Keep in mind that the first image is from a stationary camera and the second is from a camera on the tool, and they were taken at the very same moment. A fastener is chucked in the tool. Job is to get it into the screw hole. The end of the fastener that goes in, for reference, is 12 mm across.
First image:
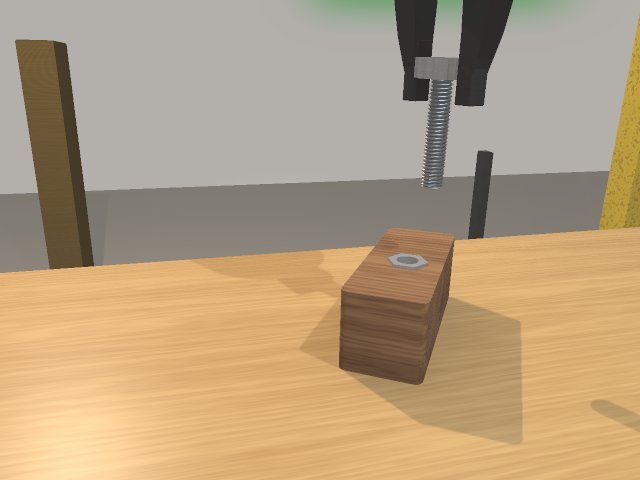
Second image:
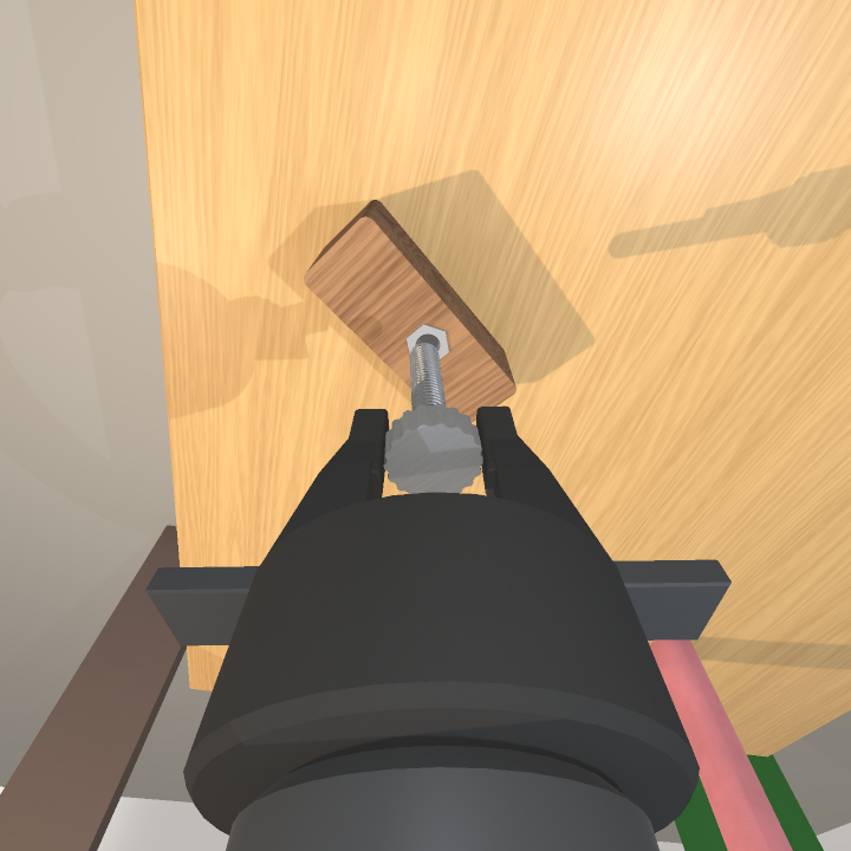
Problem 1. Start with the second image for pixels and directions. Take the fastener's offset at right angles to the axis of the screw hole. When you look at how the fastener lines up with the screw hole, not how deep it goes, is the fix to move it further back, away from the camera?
Yes
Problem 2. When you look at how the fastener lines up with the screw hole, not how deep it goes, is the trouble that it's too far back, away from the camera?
No
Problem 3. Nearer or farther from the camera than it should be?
nearer
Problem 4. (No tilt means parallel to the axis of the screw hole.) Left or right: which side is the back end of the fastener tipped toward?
Right
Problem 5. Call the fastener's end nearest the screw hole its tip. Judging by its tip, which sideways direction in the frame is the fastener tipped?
Left
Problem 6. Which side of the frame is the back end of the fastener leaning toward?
Right
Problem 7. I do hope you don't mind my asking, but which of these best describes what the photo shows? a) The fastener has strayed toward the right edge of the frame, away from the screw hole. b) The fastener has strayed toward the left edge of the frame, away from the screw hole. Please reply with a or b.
b
